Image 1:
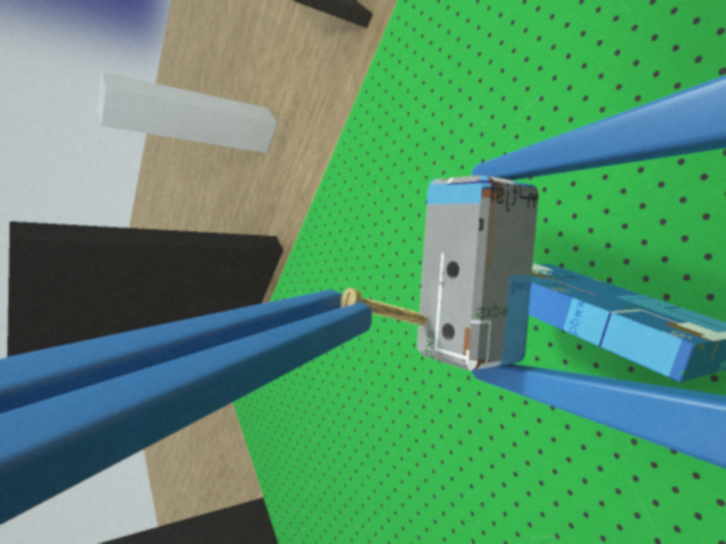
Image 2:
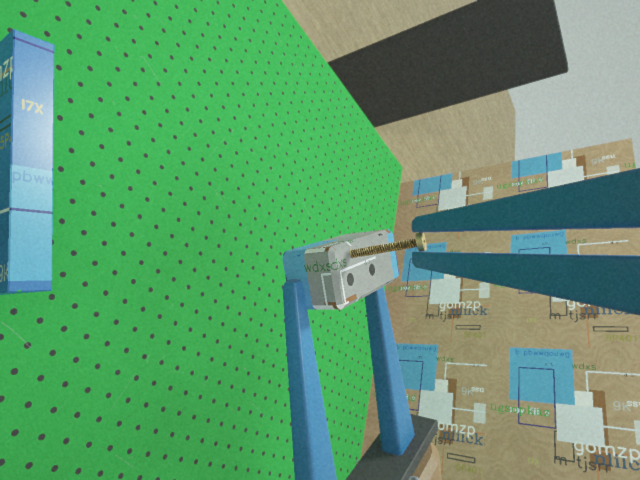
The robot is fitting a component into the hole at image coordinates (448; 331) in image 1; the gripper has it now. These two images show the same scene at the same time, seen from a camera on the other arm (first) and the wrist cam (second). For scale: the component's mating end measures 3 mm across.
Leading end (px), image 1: (423, 320)
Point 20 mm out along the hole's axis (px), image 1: (382, 337)
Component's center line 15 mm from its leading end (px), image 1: (376, 307)
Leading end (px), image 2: (351, 254)
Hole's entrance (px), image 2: (350, 279)
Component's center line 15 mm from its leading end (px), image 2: (397, 246)
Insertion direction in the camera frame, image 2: [-0.81, 0.09, 0.58]
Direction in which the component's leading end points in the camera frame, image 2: [-0.91, 0.17, 0.37]
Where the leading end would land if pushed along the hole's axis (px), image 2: (348, 254)
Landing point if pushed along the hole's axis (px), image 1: (425, 320)

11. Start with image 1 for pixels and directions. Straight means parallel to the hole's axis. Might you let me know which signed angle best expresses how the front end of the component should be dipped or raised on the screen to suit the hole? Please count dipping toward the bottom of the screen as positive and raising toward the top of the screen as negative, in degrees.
-14°

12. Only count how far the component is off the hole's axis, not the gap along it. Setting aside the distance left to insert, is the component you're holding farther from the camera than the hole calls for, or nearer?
Farther

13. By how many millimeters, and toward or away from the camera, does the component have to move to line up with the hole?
7 mm toward the camera.

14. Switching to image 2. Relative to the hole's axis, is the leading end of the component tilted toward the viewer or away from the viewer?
Toward
